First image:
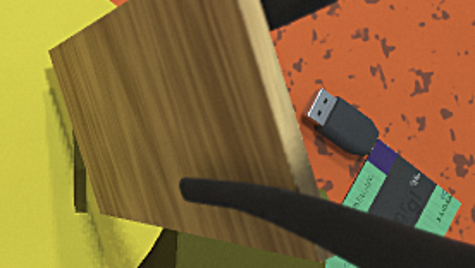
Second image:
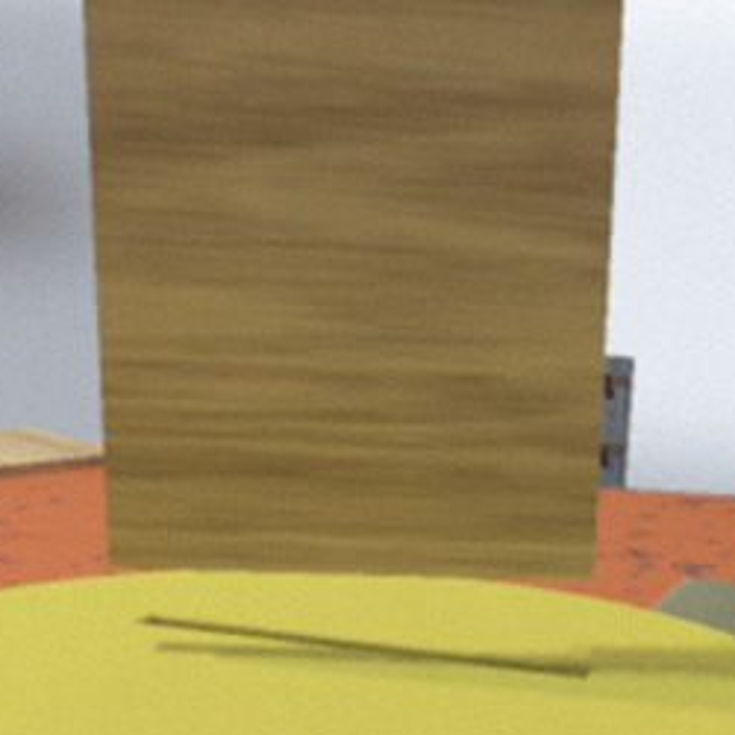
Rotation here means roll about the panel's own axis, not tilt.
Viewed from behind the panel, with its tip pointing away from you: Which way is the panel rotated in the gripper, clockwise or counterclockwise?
Counterclockwise
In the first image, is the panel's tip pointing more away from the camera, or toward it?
Away
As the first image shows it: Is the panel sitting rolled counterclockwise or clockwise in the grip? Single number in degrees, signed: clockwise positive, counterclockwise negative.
-18
